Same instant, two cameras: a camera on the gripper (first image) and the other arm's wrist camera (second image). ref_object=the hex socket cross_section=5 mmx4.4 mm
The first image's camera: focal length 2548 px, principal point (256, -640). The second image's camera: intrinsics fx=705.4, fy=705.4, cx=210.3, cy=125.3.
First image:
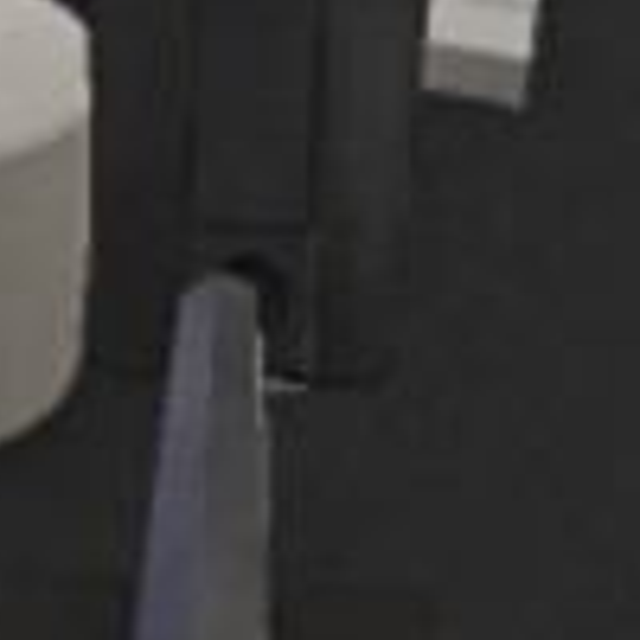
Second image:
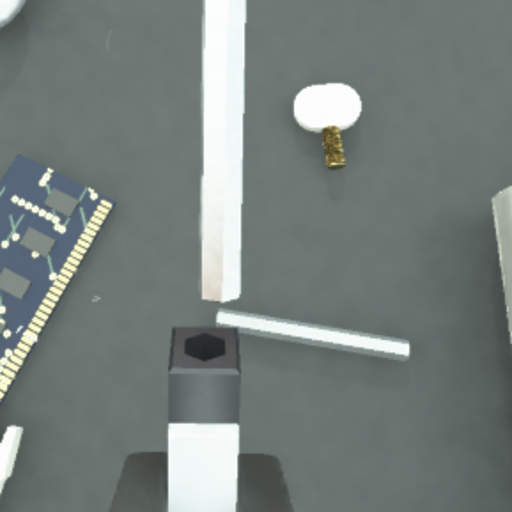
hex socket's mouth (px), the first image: (247, 299)
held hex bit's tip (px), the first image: (221, 314)
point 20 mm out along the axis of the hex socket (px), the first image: (250, 278)
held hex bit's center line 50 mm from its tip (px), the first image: (208, 583)
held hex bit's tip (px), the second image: (218, 296)
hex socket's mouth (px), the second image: (204, 346)
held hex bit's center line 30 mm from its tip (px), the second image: (223, 7)
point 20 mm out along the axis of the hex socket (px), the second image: (208, 170)
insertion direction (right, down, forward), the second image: [-0.02, 0.95, 0.31]
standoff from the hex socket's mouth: 5.4 mm
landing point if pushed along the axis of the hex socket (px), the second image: (217, 341)
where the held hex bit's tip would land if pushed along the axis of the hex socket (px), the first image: (221, 318)
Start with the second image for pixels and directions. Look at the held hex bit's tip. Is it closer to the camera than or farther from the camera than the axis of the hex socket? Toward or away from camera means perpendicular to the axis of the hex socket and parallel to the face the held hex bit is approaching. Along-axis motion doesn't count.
farther
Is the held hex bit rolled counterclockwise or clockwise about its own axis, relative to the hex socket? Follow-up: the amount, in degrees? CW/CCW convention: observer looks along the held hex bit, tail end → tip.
counterclockwise, 8°
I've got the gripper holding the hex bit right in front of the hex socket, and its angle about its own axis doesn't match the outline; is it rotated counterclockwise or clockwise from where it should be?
It's rotated 8° counterclockwise from where it should be.
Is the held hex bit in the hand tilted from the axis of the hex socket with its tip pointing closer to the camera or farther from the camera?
closer
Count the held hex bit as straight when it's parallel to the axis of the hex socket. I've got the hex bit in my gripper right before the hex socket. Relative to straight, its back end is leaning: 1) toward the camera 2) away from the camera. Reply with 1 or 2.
2
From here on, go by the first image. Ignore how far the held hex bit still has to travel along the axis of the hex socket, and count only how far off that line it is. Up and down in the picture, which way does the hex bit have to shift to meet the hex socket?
Up
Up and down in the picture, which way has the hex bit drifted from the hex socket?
Down
